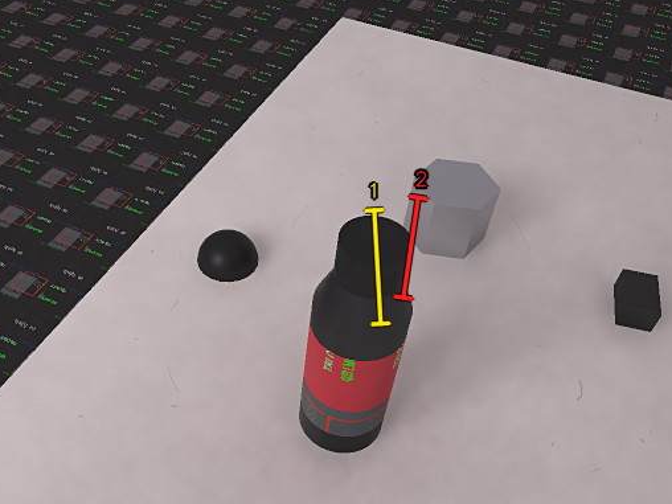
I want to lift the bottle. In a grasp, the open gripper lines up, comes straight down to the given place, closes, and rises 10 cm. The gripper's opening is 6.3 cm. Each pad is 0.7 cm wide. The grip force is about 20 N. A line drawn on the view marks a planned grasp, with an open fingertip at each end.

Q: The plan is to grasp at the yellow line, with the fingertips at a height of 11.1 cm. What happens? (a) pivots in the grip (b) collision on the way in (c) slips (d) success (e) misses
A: d
